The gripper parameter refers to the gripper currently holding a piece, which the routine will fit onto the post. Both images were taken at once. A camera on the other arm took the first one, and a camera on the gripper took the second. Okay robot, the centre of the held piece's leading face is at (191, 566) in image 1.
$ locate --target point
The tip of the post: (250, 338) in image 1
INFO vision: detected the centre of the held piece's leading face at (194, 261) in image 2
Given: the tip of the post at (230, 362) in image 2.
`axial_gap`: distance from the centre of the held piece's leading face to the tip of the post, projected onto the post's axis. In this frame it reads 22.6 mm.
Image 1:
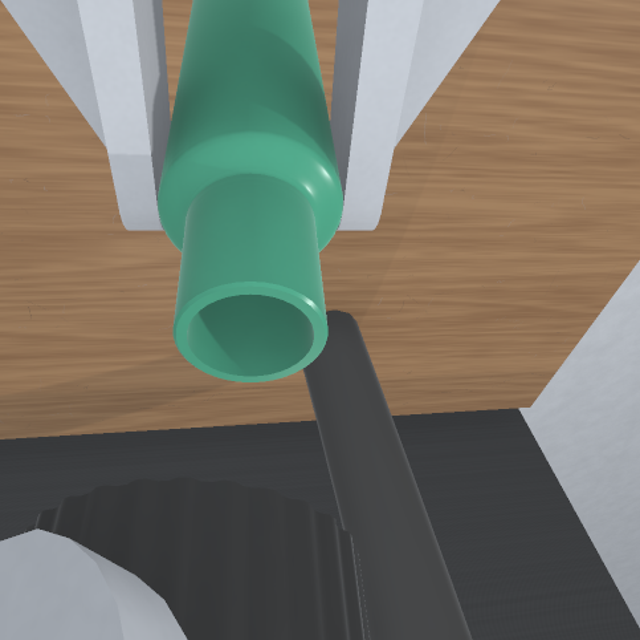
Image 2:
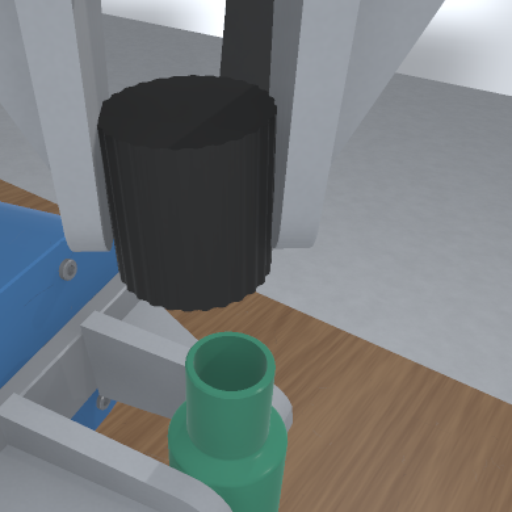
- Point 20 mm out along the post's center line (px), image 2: (233, 269)
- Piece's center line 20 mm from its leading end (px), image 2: (186, 131)
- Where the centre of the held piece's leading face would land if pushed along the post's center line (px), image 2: (195, 368)
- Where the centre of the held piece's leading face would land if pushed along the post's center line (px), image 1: (208, 307)
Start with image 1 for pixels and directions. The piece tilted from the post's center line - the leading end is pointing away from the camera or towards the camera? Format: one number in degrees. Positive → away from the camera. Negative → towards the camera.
3
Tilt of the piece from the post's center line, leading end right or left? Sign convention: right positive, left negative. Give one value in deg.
0
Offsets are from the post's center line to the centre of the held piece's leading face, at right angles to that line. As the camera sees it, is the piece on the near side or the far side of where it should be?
the near side
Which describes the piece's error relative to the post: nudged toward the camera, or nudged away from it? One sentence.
It's nudged toward the camera.
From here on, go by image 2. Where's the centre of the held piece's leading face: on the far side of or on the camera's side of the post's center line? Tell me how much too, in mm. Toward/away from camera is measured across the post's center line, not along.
Camera's side, 1.5 mm
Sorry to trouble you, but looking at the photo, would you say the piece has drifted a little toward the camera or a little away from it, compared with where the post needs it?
toward
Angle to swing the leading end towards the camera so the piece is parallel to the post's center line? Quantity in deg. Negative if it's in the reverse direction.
-1
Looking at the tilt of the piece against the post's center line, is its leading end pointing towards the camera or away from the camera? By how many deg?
Towards, 1°
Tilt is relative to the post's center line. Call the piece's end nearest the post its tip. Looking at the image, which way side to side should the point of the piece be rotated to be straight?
Left
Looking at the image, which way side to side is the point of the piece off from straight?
Right
